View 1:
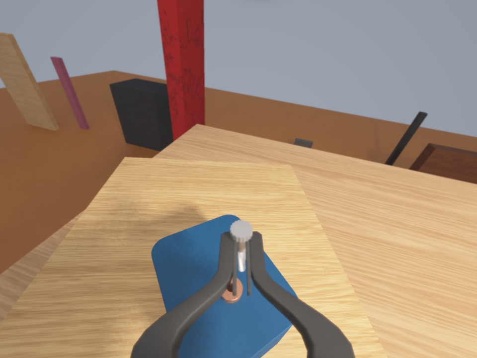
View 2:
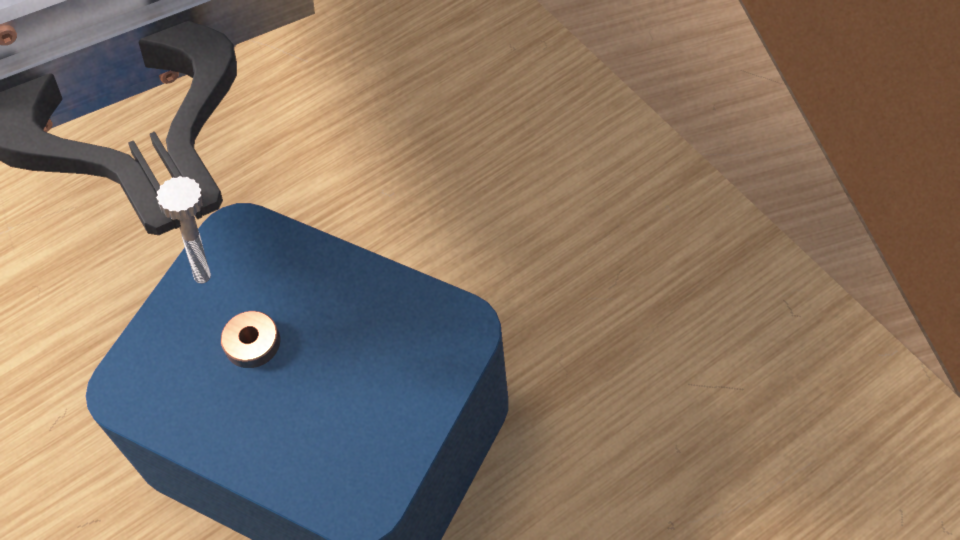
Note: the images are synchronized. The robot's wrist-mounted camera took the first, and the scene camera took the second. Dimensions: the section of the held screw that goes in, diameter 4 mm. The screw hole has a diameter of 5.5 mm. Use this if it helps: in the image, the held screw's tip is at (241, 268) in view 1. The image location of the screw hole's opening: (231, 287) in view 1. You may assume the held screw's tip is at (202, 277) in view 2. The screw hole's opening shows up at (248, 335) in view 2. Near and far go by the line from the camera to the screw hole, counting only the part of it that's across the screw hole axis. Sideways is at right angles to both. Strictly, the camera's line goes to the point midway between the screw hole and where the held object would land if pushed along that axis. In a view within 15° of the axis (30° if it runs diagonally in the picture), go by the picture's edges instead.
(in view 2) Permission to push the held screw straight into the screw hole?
No. Swing the held screw's tail end 6.4° left, pivoting on its leading end. Move the held screw 3.7 mm right and 2.6 mm towards the camera. Then push it straight in.
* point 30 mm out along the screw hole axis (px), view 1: (235, 262)
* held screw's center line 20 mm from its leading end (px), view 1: (241, 246)
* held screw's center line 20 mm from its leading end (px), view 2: (188, 228)
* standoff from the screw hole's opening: 29.4 mm
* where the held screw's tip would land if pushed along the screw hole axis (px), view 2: (231, 334)
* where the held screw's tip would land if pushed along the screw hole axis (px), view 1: (236, 292)
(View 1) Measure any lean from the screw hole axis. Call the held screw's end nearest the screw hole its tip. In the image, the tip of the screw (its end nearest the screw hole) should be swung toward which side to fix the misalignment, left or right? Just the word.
left
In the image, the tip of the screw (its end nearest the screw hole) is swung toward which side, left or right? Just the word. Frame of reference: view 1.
right
